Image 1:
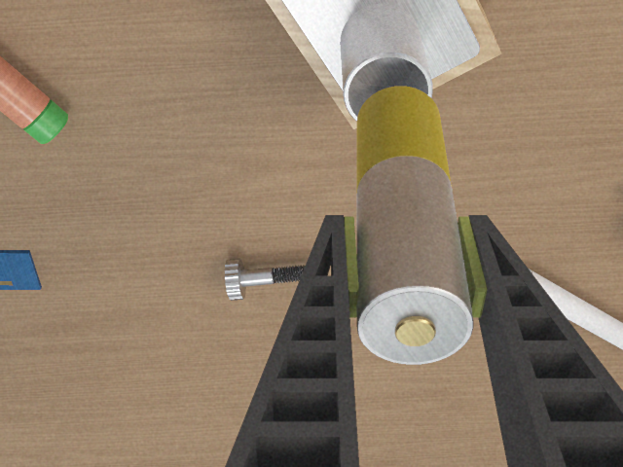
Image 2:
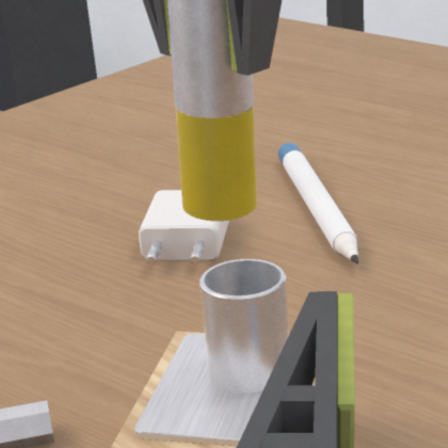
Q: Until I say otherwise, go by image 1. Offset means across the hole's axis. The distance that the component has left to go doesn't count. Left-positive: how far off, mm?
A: -1 mm

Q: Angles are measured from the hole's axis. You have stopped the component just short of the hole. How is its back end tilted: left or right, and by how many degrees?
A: Left, 2.6°

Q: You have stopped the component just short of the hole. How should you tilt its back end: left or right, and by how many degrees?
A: Right, 2.6°

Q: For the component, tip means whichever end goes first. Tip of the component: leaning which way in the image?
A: Right

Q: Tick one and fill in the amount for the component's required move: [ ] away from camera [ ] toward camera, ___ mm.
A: Away from camera, 6 mm
